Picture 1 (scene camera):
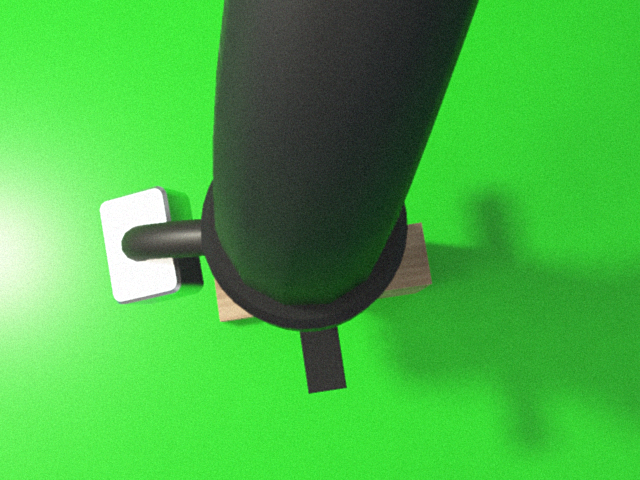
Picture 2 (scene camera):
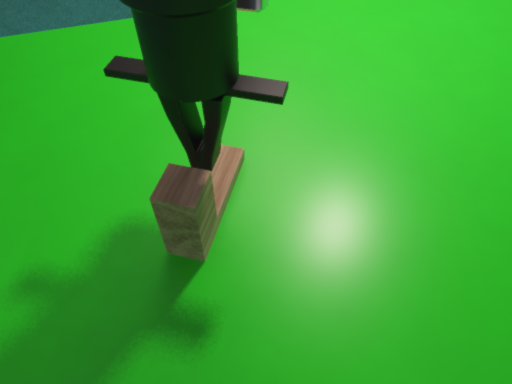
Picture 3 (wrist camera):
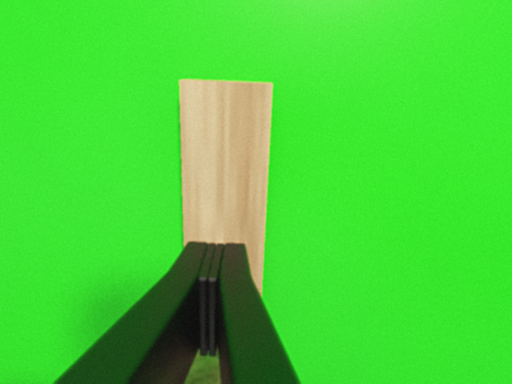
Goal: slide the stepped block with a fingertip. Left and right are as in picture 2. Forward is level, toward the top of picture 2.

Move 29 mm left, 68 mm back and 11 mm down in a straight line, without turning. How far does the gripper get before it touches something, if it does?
About 16 mm
